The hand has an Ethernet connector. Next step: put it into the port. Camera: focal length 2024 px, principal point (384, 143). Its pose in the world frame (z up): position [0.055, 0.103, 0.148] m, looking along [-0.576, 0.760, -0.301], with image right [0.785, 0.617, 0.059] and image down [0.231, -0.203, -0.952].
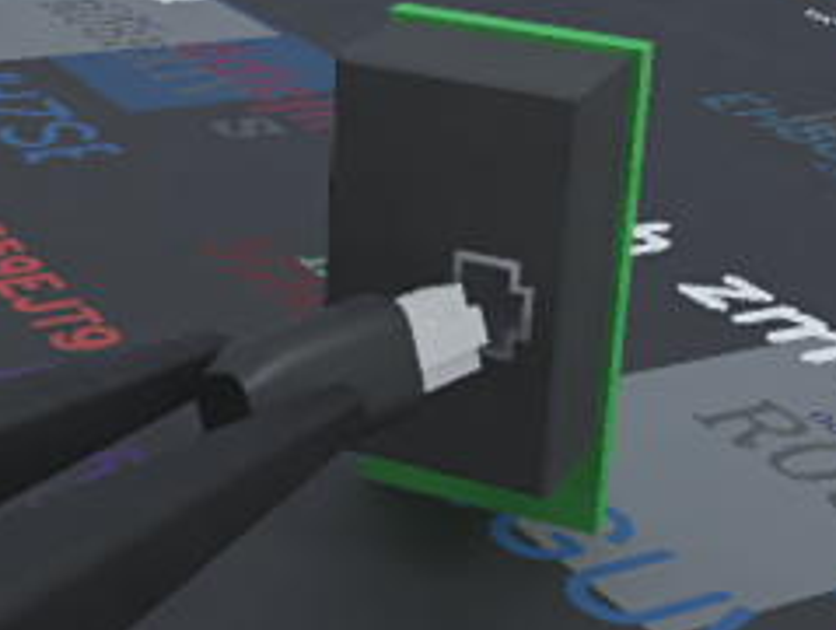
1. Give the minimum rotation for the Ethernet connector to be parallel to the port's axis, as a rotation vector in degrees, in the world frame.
[1, 0, 16]
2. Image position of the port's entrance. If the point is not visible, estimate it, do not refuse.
(483, 305)
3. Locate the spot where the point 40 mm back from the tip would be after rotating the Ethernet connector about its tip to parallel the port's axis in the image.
(328, 440)
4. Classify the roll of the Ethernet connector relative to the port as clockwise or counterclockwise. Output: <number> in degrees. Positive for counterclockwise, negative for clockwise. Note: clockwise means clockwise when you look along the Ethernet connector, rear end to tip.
22
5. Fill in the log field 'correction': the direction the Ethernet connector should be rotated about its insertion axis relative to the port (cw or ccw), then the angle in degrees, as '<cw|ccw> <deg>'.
cw 22
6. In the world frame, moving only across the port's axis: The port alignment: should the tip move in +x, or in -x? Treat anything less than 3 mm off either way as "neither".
neither
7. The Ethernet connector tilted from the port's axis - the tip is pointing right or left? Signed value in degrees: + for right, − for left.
15
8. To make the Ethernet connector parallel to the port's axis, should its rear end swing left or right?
right
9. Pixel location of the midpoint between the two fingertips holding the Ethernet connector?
(287, 378)
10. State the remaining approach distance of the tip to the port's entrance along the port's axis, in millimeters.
7.3 mm
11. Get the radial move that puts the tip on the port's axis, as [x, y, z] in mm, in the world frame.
[1.5, 0.4, 1.0]
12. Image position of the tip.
(453, 327)
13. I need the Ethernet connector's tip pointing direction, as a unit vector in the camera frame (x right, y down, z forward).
[0.63, -0.18, 0.76]
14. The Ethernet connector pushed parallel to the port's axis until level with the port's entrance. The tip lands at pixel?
(472, 309)
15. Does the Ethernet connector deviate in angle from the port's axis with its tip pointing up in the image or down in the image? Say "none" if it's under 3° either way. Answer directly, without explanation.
none
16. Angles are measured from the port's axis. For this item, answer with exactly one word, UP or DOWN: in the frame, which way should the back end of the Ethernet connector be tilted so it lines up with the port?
DOWN
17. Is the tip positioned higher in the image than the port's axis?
no
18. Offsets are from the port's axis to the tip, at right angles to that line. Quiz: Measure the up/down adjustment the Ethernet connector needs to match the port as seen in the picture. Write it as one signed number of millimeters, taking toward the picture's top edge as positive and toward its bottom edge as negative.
+0.9 mm
